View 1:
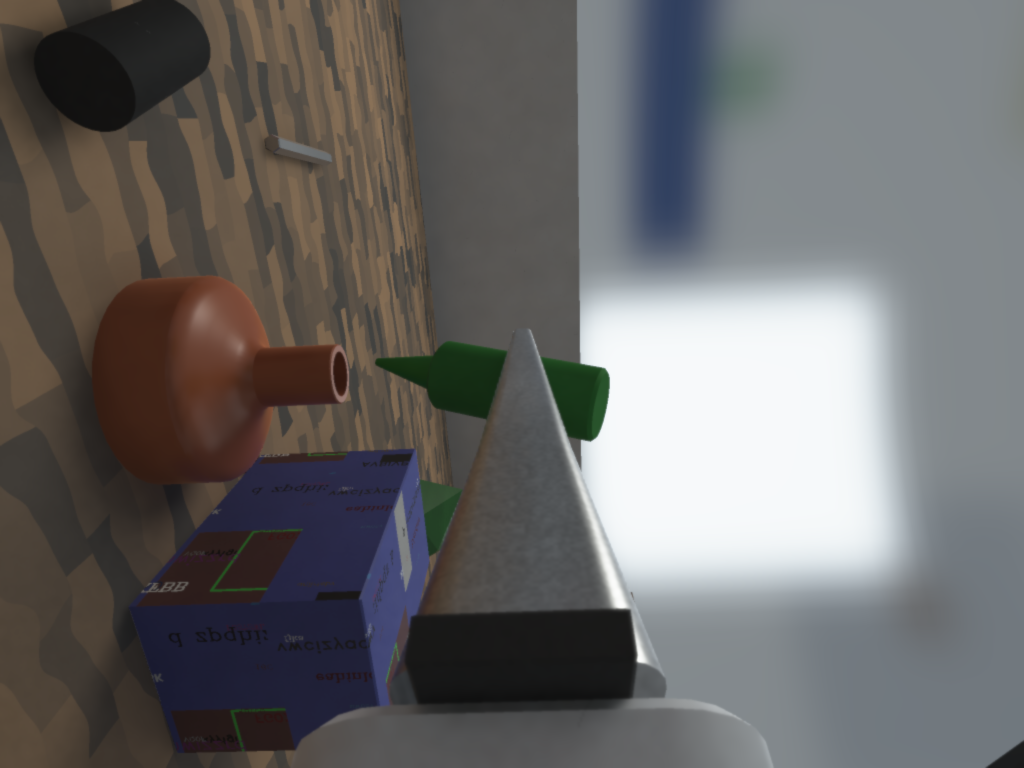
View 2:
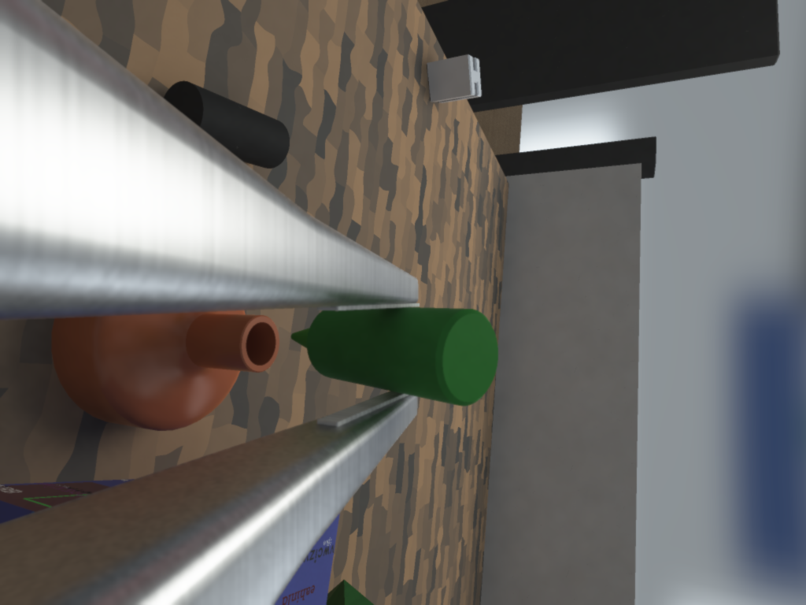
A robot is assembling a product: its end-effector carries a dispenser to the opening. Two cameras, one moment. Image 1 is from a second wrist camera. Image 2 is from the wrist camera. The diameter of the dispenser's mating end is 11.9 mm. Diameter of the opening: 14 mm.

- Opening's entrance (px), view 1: (340, 373)
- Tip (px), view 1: (377, 361)
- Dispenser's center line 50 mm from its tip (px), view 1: (529, 391)
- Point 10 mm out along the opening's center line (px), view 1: (372, 372)
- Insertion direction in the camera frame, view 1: [-1.00, 0.04, 0.03]
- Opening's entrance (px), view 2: (261, 343)
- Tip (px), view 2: (294, 336)
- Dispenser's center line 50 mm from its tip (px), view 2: (404, 349)
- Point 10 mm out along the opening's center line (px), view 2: (286, 345)
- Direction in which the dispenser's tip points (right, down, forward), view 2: [-0.69, -0.02, 0.73]
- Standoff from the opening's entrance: 12 mm
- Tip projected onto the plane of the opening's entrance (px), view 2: (264, 334)
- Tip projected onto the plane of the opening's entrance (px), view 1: (339, 363)
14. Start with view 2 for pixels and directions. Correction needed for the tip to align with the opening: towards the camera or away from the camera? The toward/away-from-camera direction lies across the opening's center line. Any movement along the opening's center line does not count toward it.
Towards
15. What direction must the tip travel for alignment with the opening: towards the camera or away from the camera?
Towards
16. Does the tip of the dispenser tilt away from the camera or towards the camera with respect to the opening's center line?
Away
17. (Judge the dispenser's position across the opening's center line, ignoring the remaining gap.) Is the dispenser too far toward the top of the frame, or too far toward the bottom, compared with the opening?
Too far toward the top
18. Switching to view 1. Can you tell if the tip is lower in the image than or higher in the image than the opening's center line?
Higher
